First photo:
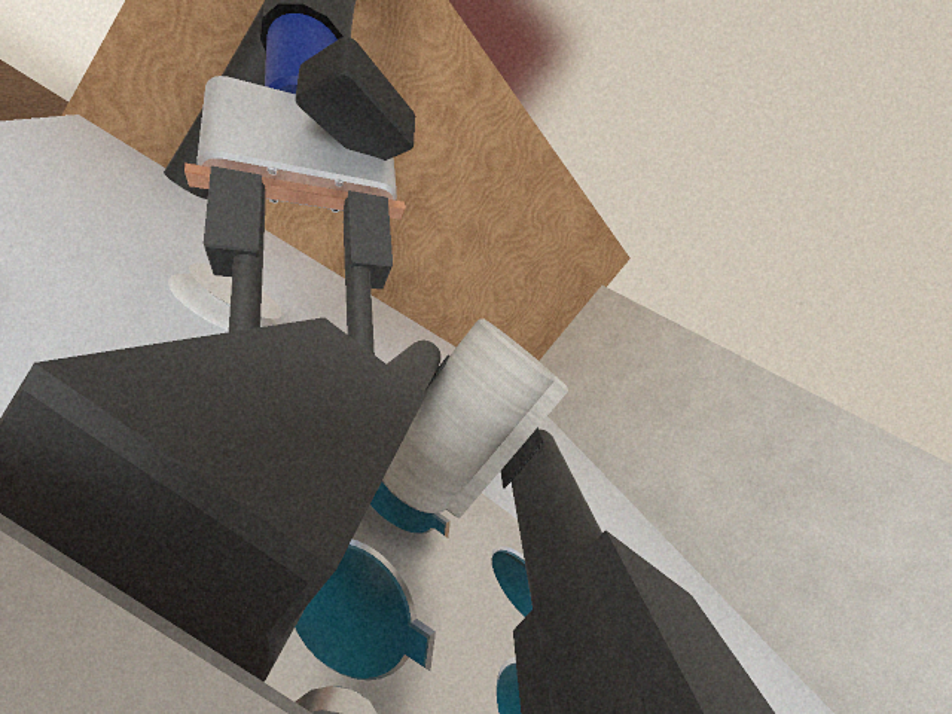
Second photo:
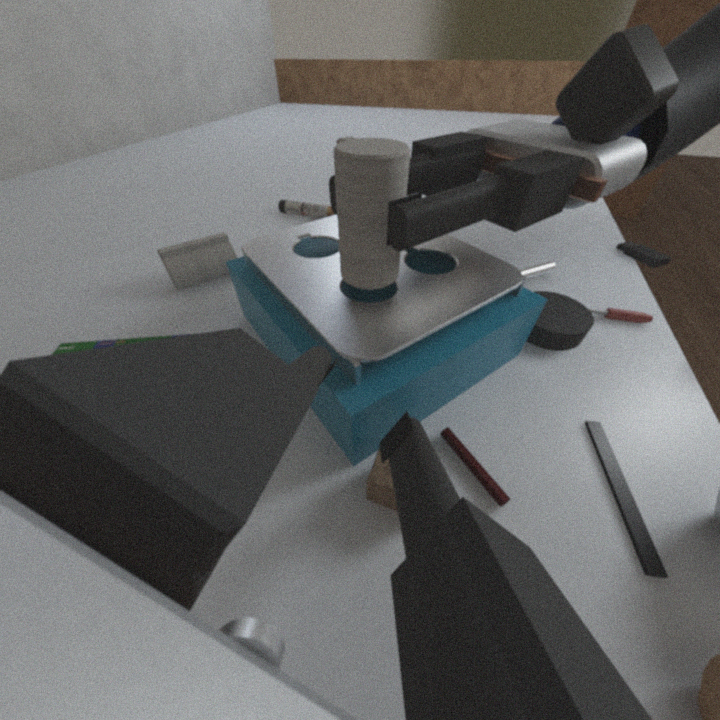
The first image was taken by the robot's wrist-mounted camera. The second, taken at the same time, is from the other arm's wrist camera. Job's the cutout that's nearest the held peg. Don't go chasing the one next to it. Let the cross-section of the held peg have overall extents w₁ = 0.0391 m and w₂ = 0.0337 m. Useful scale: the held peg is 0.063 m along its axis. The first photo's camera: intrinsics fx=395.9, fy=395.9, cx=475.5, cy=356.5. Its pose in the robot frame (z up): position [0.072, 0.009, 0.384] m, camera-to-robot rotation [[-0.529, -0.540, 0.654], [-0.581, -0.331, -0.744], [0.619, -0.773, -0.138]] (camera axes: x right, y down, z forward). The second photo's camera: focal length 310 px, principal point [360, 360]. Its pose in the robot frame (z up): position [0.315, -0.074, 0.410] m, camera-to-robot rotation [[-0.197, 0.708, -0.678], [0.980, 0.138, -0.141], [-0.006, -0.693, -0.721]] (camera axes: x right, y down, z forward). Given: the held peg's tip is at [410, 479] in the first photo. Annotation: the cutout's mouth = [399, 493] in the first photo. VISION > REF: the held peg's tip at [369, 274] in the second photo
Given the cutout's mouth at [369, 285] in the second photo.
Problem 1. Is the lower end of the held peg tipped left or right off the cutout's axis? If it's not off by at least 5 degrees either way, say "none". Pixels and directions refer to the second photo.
none
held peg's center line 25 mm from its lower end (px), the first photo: [452, 428]
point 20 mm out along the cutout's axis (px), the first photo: [431, 453]
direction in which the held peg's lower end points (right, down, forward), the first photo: [-0.62, 0.77, 0.14]
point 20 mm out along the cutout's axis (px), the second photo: [369, 253]
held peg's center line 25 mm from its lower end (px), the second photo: [370, 231]
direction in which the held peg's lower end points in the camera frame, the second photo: [0.01, 0.69, 0.72]
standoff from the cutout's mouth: 7.2 mm
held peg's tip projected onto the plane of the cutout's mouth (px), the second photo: [369, 285]
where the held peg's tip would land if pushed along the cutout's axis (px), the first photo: [399, 493]
